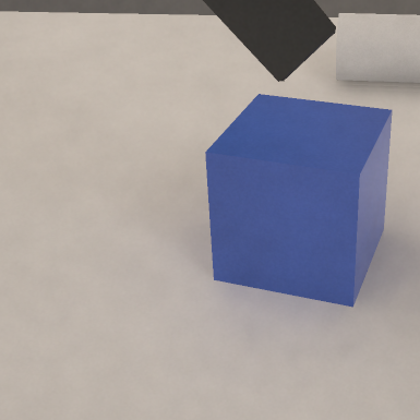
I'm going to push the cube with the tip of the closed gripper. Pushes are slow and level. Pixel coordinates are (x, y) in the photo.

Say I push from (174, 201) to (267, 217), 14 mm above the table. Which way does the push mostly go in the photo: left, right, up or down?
right

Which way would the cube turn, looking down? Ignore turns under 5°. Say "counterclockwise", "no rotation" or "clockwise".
no rotation
